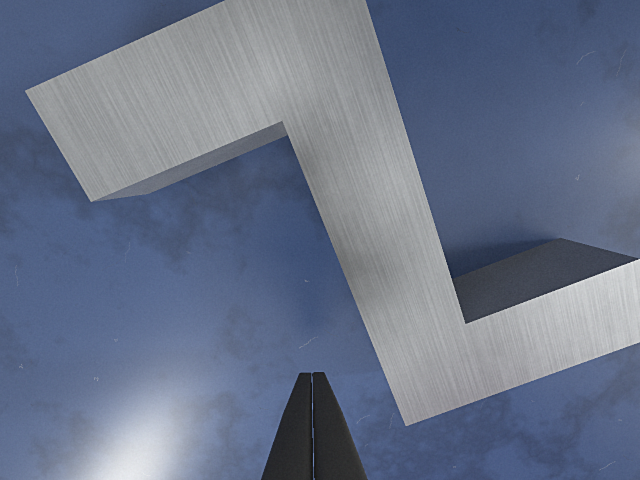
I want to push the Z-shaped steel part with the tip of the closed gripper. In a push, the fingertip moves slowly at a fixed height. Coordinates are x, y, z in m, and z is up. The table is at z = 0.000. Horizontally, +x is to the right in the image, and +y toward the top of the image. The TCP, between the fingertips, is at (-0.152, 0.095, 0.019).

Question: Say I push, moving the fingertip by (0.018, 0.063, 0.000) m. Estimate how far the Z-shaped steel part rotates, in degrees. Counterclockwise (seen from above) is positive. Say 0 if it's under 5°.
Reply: 0
